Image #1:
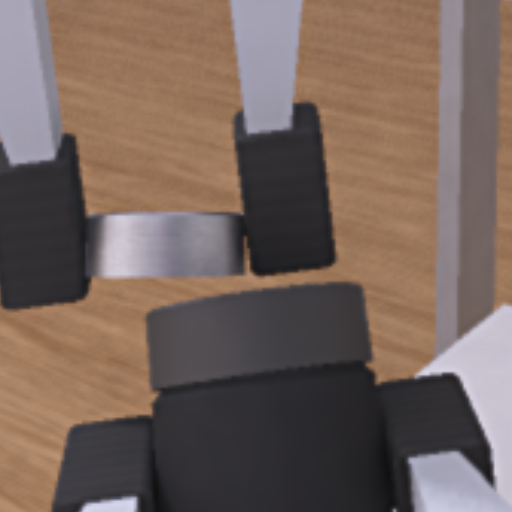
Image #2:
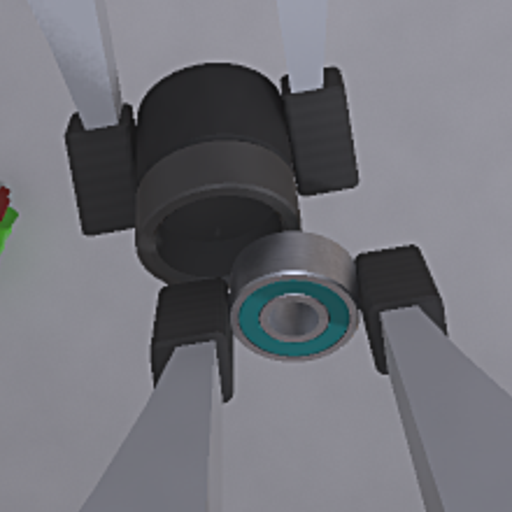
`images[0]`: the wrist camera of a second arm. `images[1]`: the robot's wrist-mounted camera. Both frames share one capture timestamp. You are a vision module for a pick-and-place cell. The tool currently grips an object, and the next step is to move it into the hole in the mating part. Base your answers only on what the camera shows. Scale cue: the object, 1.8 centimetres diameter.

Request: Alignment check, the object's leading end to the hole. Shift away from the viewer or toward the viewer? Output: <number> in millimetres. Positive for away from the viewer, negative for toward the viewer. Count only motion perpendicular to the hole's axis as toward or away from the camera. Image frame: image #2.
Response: -4
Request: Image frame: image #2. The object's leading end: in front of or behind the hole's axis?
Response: behind
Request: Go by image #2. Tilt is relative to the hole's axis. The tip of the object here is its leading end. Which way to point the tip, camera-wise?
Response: Toward the camera.
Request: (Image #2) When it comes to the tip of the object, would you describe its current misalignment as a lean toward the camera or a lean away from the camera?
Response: Away
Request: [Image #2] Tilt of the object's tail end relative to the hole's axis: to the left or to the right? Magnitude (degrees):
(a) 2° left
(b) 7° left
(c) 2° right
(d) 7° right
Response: b
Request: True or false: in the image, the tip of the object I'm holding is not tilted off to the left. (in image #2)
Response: True
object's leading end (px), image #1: [165, 276]
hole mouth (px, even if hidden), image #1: [254, 299]
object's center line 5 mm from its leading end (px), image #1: [166, 229]
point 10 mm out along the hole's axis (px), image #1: [244, 204]
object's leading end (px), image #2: [294, 277]
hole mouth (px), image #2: [219, 241]
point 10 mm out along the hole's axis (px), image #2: [224, 307]
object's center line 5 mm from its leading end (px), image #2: [294, 308]
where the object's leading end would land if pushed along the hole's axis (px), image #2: [290, 251]
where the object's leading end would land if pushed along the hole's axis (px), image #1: [168, 314]
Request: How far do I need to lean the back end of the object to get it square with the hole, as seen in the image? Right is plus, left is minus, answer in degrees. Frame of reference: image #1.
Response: -6°
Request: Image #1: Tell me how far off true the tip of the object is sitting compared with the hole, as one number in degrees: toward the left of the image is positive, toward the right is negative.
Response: 6°
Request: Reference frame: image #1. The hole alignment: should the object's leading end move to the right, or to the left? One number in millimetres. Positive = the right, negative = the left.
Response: +9
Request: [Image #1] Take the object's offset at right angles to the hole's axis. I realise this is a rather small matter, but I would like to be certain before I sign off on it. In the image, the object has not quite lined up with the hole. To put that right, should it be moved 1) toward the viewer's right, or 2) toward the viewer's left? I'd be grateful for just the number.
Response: 1
